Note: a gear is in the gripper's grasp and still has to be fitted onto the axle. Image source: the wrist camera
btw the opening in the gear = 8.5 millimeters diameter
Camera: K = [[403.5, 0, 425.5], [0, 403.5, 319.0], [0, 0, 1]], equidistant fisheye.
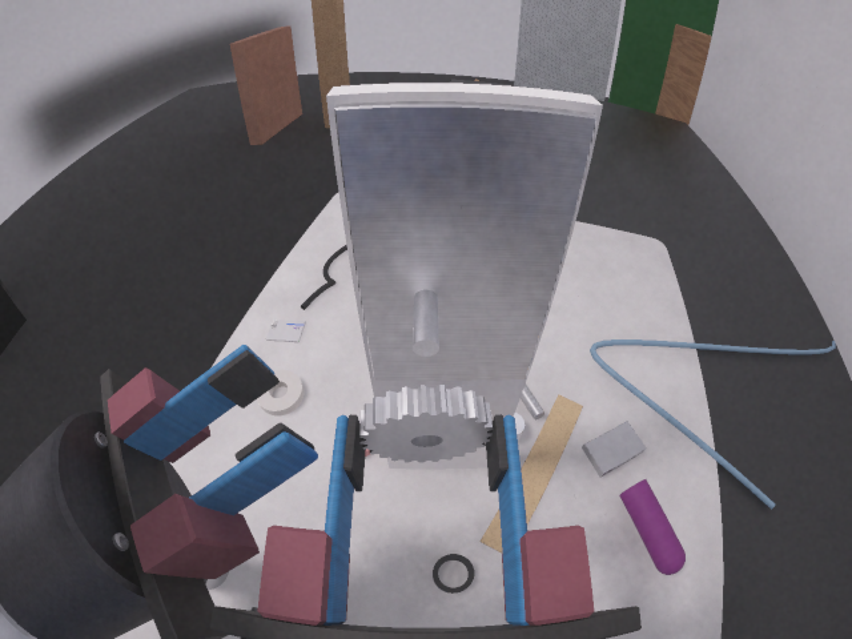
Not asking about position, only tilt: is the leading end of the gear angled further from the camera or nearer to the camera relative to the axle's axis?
Nearer

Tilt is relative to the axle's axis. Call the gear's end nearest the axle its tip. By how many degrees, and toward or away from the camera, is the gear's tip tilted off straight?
3.4 degrees, toward the camera.

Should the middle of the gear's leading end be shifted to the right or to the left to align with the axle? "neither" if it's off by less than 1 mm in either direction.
neither

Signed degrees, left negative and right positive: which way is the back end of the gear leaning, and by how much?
+3.2°
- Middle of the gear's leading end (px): [425, 416]
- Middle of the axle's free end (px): [425, 348]
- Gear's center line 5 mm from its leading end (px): [426, 433]
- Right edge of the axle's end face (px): [439, 348]
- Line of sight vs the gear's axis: 64.9°
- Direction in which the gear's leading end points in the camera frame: [-0.06, -0.78, 0.63]
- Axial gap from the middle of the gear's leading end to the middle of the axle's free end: 24 mm
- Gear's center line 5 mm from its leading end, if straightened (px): [425, 433]
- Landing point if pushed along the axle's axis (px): [425, 348]
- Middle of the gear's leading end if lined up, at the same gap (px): [425, 416]
